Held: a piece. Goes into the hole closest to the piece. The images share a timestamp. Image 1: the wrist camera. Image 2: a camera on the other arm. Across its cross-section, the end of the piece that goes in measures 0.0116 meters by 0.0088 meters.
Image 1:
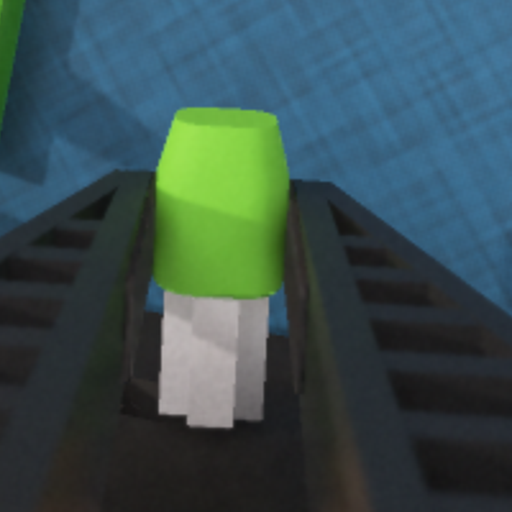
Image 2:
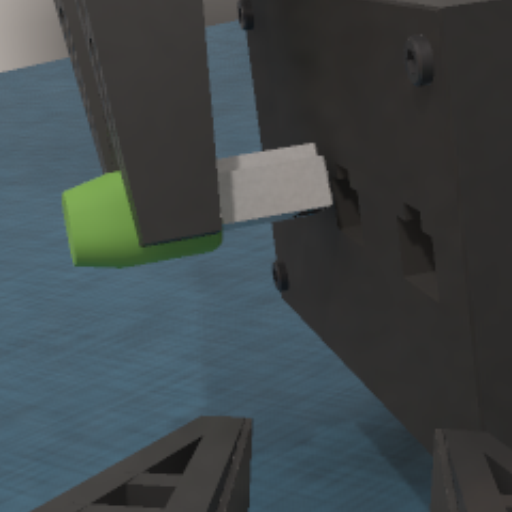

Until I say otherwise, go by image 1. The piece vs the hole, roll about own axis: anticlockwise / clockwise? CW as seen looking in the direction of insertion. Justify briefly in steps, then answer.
Across its tip, its midline runs from [160, 402] to [261, 409]
Matched to the hole, that would run from [163, 395] to [259, 415]
So it's rolled about 17° anticlockwise
Answer: Anticlockwise
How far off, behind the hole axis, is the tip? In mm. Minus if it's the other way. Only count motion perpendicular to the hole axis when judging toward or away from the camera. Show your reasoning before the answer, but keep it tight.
Image 1: tip at [210, 405], hole at [158, 397]
Image 2: tip at [319, 185], hole at [347, 210]
Let g be the gap along the axis, d the offset away from image 1's camera, and s the offset to the right in image 1
s ≈ 6.2 mm
In image 1 it looks -0.7 mm out along the axis: 0.91 g + 0.42 d - 0.01 s = -0.7
In image 2 it looks -4.0 mm across the axis (down is positive): 1.0 d + 0.09 s = -4.0
Solving: g = 1.4 mm, d = -4.6 mm
Answer: -4.6
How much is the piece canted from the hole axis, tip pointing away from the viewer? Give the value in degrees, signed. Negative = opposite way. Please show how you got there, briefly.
If it were straight, the piece would be seen about 65° from end-on
It's seen about 65° from end-on
Its back end leans 65 - 65 = 0°
Answer: 0
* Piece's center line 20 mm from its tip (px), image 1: [219, 237]
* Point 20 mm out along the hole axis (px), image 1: [165, 234]
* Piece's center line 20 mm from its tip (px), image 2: [173, 211]
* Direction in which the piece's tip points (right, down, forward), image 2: [0.96, -0.17, 0.21]
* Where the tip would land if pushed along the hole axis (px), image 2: [330, 183]
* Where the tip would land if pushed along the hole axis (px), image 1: [210, 417]
